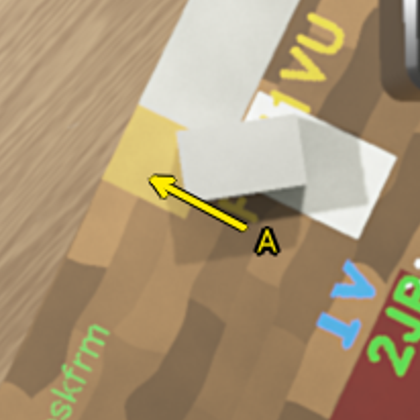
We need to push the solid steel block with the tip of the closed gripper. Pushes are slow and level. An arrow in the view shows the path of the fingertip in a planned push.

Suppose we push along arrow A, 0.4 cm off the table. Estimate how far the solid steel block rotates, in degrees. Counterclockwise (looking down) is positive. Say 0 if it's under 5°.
-28
